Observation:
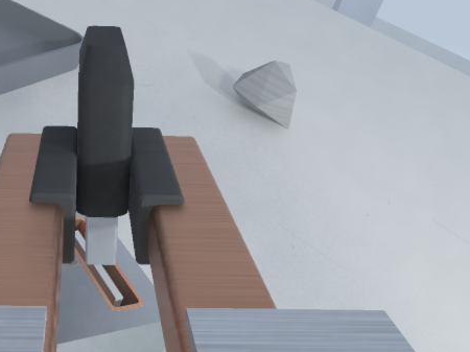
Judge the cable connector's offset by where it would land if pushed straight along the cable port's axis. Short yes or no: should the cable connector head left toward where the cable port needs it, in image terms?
No
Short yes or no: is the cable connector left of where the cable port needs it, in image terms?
Yes
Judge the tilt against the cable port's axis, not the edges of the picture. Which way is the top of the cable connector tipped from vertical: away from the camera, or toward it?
away
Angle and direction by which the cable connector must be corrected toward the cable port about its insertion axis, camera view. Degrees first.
28.2° counterclockwise
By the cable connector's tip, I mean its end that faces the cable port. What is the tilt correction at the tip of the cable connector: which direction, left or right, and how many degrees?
Left, 15.1°
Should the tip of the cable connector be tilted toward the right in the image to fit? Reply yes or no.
no
